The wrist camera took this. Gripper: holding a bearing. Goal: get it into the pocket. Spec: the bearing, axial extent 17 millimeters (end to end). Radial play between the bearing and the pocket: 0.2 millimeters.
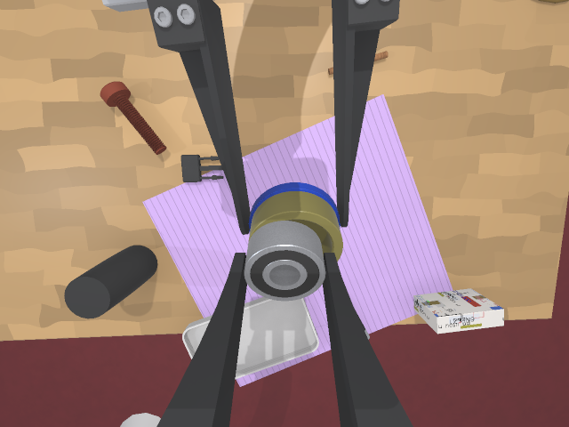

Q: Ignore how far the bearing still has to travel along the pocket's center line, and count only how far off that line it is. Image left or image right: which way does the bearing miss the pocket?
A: Image left

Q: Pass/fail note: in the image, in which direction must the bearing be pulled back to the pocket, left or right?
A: Right

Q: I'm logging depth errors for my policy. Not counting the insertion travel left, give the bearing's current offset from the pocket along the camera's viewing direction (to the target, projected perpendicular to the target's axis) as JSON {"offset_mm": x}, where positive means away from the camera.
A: {"offset_mm": -1.2}

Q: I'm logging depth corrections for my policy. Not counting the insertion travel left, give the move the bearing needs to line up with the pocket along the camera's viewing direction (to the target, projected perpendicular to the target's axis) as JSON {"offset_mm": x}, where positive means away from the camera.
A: {"offset_mm": 1.2}
